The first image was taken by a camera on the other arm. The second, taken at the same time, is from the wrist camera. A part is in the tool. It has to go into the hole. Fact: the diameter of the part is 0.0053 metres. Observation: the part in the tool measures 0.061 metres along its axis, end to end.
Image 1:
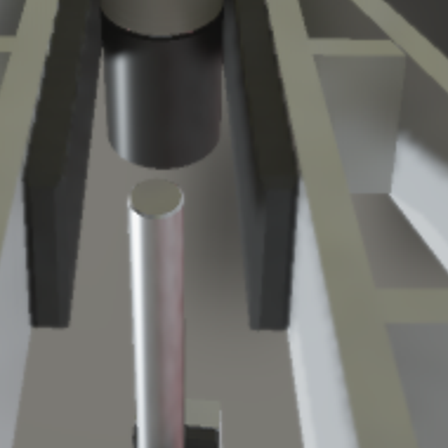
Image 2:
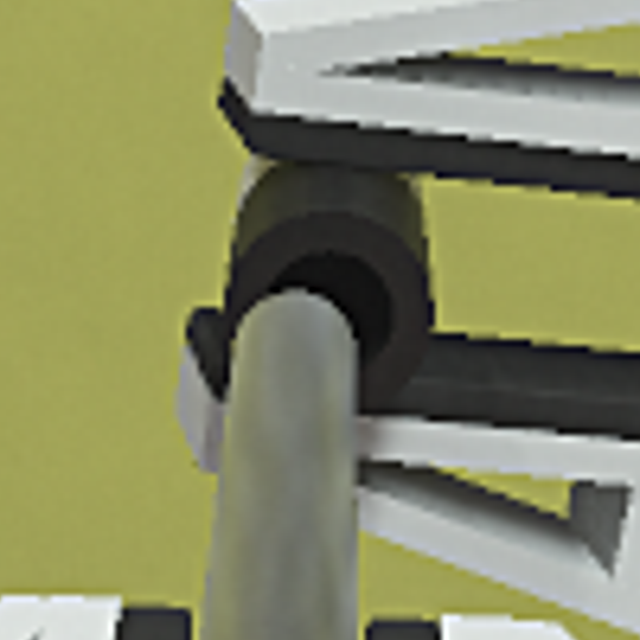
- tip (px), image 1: (155, 196)
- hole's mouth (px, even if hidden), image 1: (163, 129)
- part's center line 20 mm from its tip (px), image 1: (159, 335)
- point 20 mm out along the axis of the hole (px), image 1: (166, 284)
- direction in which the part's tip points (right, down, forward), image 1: [-0.02, -0.82, -0.57]
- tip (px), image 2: (294, 350)
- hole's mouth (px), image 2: (328, 316)
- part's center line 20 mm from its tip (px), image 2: (286, 495)
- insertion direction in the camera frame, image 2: [0.05, -0.45, 0.89]
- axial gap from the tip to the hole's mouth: 9.6 mm
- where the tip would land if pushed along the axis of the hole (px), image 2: (297, 293)
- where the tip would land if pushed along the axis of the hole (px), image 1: (154, 117)
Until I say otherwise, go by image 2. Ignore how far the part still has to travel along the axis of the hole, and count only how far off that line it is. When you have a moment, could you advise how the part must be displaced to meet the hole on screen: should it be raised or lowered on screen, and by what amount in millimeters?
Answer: Lowered, 1.1 mm
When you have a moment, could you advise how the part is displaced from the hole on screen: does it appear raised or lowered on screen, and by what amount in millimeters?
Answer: Raised, 1.1 mm
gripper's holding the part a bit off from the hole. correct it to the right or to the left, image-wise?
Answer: to the right
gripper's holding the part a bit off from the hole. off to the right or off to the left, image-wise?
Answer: to the left
